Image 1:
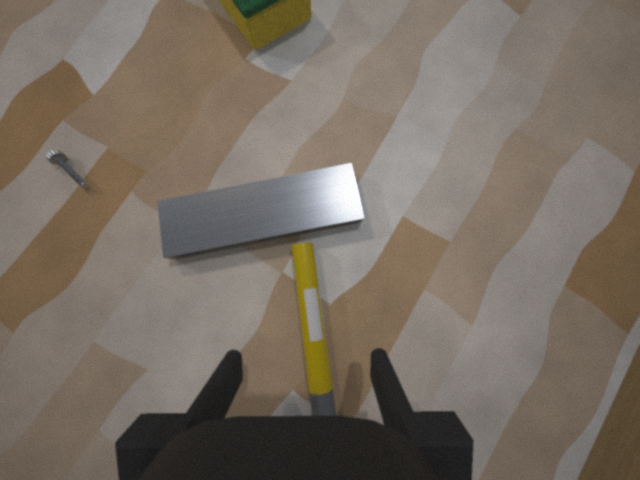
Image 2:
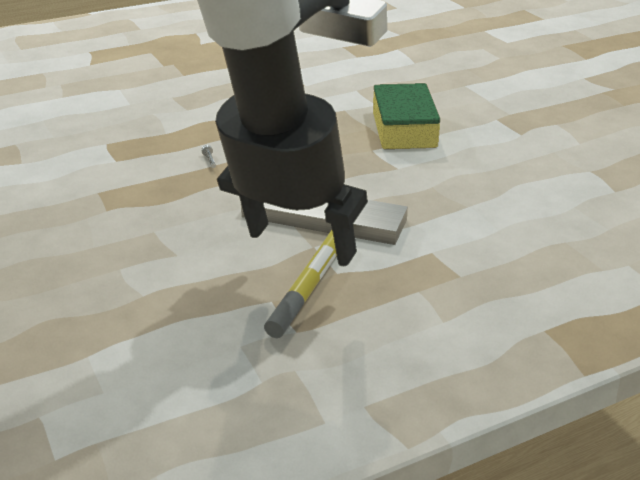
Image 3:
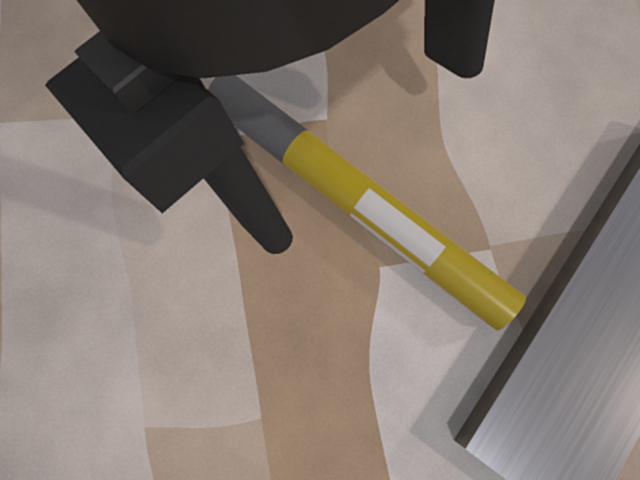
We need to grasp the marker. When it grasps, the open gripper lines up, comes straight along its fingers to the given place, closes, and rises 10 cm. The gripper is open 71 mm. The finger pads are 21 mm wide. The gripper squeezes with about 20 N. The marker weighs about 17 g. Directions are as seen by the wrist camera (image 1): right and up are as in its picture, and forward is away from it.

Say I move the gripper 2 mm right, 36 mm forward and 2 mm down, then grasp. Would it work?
Yes

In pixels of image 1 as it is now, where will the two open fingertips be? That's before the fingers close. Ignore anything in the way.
[261, 344] and [363, 343]

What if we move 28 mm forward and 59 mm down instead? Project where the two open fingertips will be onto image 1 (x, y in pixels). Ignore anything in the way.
[255, 435] and [362, 434]

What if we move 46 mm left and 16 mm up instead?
[160, 337] and [287, 336]

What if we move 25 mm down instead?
[242, 411] and [370, 410]

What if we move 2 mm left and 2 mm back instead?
[237, 368] and [366, 367]

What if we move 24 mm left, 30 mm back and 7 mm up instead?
[170, 384] and [329, 382]
